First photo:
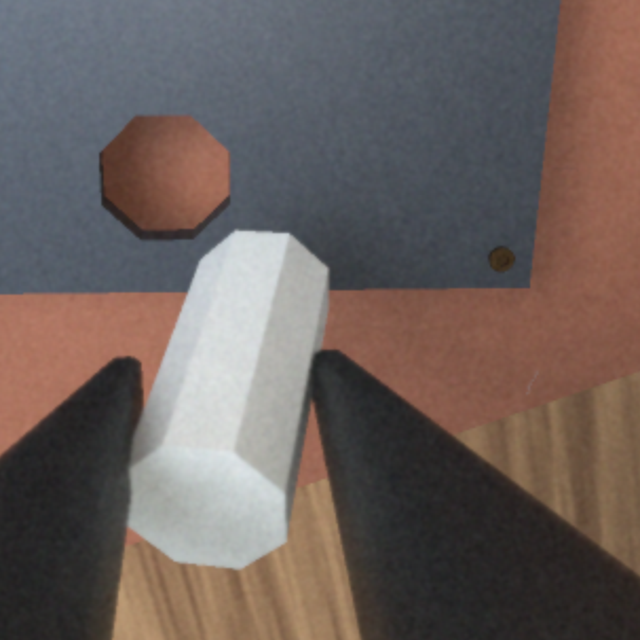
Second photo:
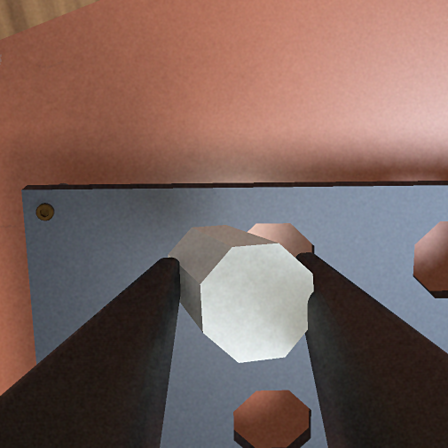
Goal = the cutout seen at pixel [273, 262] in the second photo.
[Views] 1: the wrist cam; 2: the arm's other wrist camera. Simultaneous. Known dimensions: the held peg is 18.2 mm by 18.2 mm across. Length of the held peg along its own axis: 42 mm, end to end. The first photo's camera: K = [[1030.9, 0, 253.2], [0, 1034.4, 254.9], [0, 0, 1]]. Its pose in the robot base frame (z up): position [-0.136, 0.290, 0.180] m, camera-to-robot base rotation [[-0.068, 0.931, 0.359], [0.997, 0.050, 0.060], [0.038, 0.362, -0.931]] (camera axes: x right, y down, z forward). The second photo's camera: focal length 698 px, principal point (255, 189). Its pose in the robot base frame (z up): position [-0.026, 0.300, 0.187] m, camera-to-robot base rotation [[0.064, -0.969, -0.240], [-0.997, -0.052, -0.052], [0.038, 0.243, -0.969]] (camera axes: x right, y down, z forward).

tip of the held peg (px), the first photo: (264, 286)
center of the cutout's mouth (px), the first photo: (165, 179)
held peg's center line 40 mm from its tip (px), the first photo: (207, 494)
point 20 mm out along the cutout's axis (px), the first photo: (159, 220)
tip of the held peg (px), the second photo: (211, 268)
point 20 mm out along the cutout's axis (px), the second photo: (278, 293)
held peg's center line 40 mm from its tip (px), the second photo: (255, 300)
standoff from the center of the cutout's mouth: 25.2 mm
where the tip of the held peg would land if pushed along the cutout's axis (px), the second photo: (213, 232)
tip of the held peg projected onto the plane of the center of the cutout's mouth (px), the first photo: (257, 226)

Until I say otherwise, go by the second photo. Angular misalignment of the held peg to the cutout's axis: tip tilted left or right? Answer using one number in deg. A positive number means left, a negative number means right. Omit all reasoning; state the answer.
12

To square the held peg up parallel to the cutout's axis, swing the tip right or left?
right

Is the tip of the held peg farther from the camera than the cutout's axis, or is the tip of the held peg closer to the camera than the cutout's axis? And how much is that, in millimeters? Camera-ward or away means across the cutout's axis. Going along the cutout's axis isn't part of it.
closer, 9.1 mm

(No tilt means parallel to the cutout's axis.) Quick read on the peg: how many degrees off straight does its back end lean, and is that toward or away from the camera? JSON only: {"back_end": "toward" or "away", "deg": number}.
{"back_end": "toward", "deg": 12}

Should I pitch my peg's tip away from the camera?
No.

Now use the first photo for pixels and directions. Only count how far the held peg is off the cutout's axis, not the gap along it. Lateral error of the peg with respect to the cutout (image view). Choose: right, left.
Right

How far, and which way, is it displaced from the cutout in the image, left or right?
15.1 mm right

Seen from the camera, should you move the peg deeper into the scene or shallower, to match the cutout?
Shallower
